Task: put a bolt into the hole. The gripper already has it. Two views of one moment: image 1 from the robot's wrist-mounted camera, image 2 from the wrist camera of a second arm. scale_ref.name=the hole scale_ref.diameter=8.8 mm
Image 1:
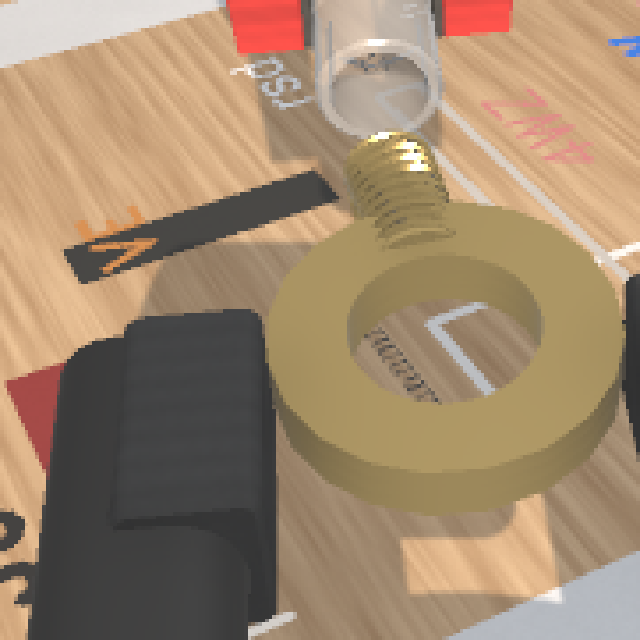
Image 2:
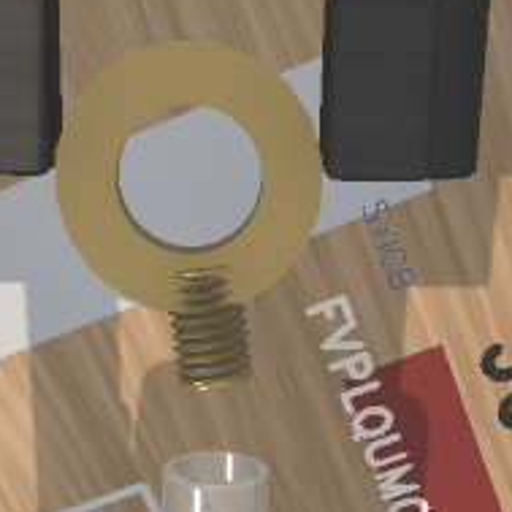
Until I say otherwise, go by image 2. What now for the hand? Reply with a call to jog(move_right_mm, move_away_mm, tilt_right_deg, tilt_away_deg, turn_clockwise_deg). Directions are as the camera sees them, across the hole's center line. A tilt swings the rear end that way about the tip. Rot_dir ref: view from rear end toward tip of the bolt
jog(0.1, 0.0, 8, -1, 0)
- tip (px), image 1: (388, 164)
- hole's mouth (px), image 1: (379, 92)
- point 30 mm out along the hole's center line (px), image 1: (404, 346)
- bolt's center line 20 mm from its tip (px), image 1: (443, 340)
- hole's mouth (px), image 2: (215, 467)
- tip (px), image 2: (216, 380)
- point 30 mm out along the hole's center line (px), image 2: (219, 180)
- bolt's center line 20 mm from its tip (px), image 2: (190, 185)
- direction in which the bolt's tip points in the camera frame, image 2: [0.12, 0.94, 0.33]
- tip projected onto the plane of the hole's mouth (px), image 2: (214, 467)
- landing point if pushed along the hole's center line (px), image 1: (380, 92)

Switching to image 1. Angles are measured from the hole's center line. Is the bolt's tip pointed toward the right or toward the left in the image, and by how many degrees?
Toward the left, 8°
